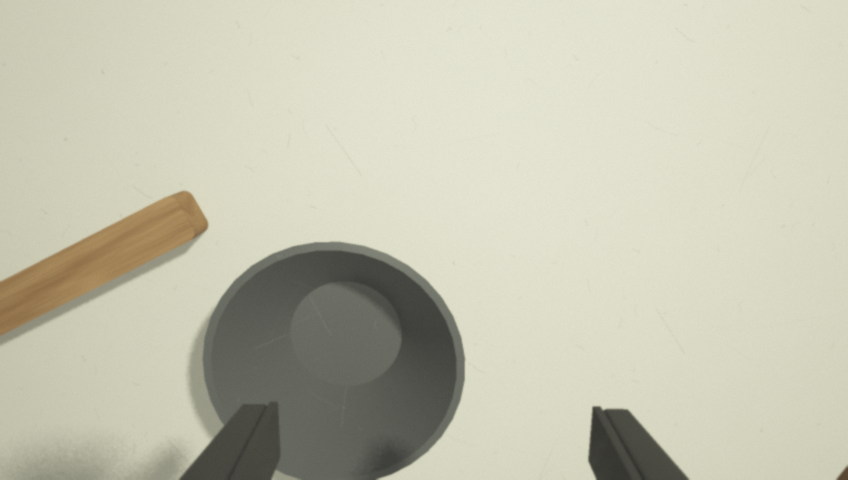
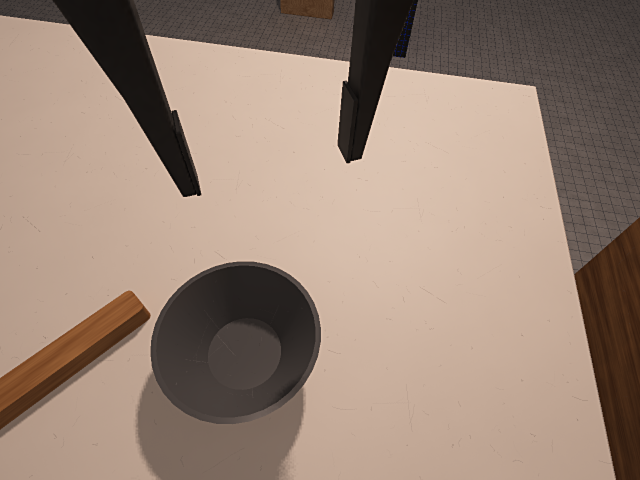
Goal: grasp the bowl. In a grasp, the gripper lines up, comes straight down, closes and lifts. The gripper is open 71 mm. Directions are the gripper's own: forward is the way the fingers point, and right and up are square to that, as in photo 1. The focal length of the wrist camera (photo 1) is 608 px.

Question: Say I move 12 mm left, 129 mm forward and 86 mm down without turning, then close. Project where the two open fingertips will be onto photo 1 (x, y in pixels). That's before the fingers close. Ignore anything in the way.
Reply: (327, 448) and (479, 450)

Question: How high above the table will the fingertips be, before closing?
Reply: 15 mm

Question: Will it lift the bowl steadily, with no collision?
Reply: No

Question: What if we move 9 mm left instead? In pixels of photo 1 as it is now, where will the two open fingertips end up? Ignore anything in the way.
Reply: (240, 428) and (550, 432)

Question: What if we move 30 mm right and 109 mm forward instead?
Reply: (417, 286) and (593, 288)

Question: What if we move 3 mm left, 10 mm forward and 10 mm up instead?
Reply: (274, 367) and (567, 371)
